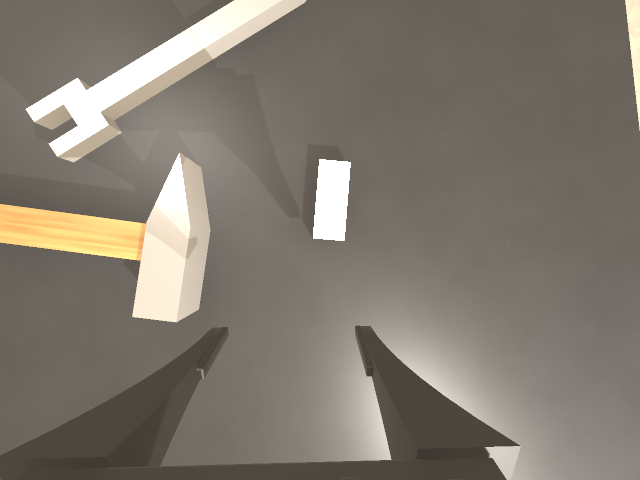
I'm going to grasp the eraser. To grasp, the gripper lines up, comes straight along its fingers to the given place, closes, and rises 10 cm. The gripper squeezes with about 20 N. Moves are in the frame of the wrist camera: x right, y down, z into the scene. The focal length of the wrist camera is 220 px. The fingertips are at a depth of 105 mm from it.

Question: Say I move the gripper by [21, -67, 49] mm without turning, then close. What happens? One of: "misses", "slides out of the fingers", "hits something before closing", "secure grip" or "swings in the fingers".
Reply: secure grip

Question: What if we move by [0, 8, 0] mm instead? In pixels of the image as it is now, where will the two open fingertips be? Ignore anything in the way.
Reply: [228, 348] and [354, 346]
